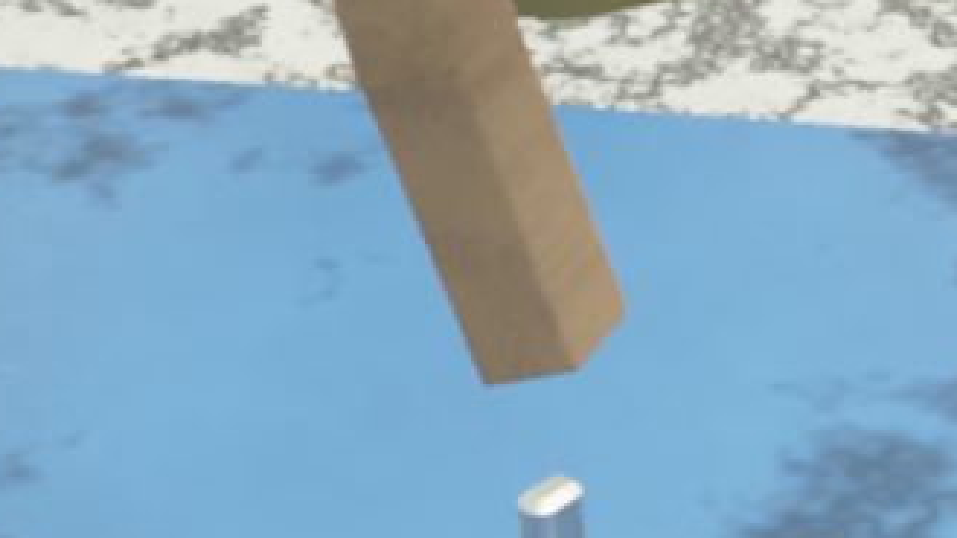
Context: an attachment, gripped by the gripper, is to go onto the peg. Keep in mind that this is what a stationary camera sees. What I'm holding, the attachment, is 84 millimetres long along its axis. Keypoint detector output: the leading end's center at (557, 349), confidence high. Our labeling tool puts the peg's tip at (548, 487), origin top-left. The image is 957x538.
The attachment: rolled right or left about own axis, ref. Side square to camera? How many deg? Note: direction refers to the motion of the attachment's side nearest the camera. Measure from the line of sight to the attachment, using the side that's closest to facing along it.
Left, 31 deg
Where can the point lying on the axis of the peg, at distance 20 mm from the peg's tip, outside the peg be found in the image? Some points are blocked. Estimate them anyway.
(532, 250)
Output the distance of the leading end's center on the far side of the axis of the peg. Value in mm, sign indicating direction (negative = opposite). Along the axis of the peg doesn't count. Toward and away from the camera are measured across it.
-0.3
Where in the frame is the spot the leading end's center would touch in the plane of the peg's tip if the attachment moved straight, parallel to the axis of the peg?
(566, 488)
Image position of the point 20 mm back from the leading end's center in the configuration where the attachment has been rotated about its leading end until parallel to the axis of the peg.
(540, 99)
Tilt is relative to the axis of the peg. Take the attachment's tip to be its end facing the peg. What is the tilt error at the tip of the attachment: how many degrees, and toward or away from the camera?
10° toward the camera
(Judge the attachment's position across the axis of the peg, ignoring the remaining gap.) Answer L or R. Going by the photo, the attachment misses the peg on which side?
R
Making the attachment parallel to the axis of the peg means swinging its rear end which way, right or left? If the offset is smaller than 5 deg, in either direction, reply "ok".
Right
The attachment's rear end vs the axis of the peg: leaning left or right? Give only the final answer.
Left
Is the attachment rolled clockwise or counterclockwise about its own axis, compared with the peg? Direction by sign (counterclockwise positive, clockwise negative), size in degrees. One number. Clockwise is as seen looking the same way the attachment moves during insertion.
+21
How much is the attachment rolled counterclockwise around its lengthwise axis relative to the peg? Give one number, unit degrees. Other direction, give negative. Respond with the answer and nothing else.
+21
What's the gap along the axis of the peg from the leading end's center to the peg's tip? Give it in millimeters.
11.9 mm
